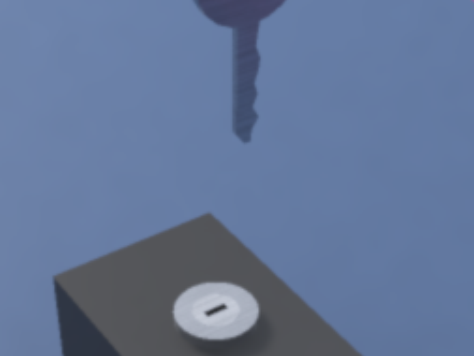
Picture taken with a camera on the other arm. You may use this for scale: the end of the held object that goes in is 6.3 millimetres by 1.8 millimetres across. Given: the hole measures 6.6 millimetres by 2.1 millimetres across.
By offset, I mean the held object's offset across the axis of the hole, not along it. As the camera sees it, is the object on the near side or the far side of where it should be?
the far side
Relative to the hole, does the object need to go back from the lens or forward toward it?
Forward toward the lens, 1.4 mm.
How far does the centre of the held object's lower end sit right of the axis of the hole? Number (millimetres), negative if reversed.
7.3
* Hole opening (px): (216, 310)
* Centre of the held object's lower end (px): (245, 140)
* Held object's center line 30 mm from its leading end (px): (246, 25)
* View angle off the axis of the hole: 48 degrees
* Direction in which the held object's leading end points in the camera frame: [0.02, 0.73, 0.68]
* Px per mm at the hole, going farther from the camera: 2.6
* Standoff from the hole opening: 52.1 mm
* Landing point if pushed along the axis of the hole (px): (244, 306)
